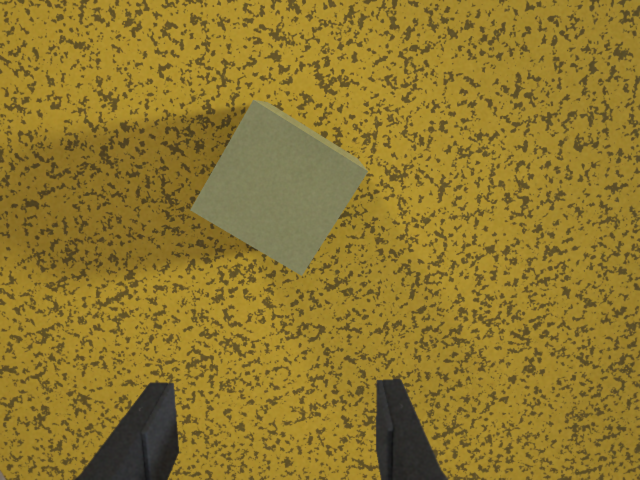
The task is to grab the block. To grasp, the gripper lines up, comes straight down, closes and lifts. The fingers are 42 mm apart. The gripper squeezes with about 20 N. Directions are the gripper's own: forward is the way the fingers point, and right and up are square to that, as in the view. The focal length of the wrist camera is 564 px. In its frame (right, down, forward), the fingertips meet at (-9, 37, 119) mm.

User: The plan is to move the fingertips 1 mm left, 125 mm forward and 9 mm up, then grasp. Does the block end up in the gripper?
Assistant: No
